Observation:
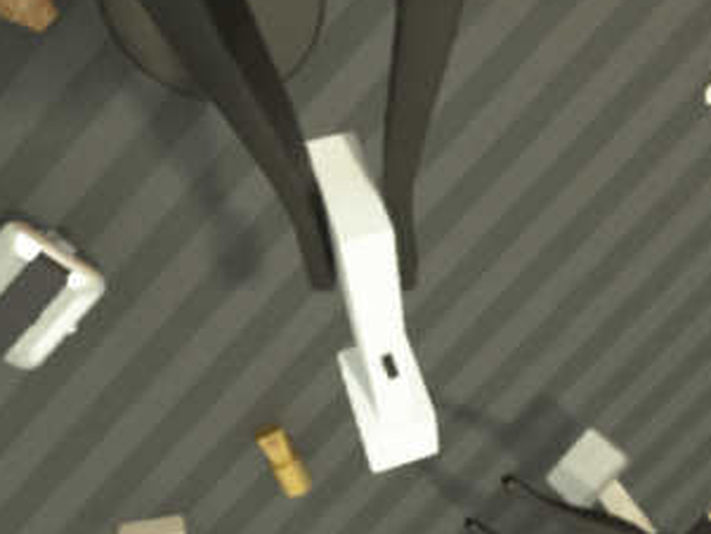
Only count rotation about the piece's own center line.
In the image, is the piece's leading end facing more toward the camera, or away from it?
away
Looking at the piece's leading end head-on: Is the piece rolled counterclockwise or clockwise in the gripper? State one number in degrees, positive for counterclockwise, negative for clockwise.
-20
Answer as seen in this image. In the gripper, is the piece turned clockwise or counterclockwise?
counterclockwise
